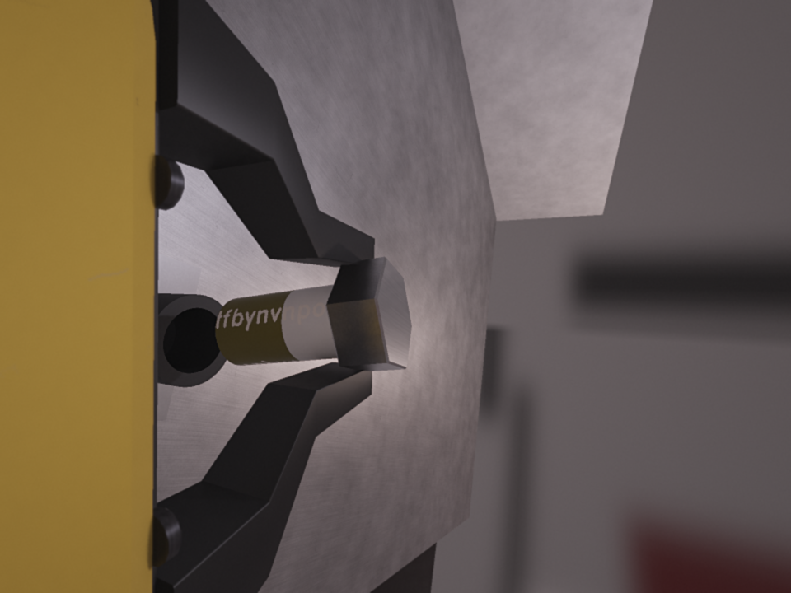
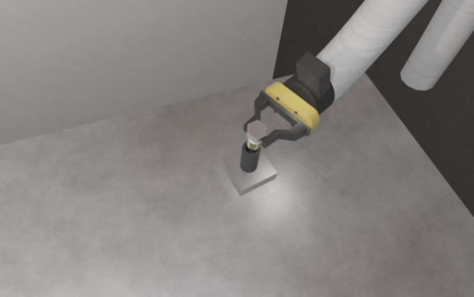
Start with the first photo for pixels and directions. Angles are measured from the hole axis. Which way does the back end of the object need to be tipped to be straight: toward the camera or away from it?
The back end needs to be tipped toward the camera.
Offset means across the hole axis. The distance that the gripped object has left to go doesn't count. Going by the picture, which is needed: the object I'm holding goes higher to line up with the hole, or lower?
lower
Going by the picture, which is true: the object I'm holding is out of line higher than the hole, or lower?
higher
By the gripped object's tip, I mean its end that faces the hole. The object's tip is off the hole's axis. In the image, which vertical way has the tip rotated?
Down
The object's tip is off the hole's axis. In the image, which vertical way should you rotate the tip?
Up
